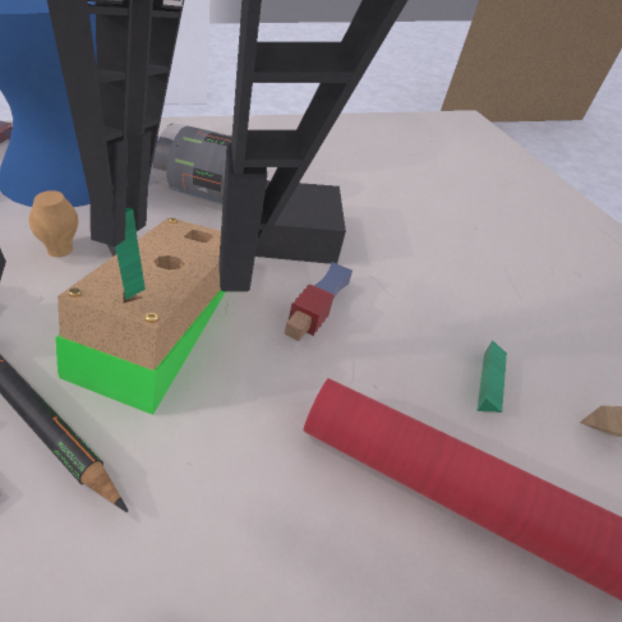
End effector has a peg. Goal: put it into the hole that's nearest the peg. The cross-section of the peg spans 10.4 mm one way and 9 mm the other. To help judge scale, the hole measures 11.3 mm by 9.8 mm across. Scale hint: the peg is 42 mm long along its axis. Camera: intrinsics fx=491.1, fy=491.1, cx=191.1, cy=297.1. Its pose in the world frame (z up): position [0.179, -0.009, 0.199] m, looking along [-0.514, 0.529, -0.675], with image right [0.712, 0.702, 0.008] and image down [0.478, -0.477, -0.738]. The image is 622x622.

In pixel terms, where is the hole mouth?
(130, 296)

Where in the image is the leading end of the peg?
(132, 291)

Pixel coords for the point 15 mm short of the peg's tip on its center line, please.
(127, 265)

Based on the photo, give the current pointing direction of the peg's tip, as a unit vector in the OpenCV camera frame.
[0.06, 0.74, 0.67]

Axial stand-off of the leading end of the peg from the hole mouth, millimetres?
7 mm

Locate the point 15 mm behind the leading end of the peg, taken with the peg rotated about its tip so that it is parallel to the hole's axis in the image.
(133, 261)

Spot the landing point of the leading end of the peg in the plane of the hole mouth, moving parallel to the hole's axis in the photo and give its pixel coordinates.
(131, 305)

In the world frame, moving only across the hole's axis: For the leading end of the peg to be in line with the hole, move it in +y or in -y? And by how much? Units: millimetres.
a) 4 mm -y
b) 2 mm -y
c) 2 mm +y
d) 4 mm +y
d

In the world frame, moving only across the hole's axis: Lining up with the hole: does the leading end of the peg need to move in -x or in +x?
-x

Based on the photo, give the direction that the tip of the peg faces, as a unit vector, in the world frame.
[0.05, 0.04, -1.00]

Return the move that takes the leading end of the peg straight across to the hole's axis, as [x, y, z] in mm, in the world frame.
[-6.0, 4.3, -1.4]

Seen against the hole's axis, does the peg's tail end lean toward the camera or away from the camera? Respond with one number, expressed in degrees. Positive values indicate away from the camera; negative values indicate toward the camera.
-11

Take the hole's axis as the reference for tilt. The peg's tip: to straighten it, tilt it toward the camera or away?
Toward, by 11°.

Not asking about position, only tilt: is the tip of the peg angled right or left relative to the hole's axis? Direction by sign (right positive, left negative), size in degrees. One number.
+10

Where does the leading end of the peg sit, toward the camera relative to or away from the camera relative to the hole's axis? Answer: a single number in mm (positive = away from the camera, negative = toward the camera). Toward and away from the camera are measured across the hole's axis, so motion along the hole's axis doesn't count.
-8

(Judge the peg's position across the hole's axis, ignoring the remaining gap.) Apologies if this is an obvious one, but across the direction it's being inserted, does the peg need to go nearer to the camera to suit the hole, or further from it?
further
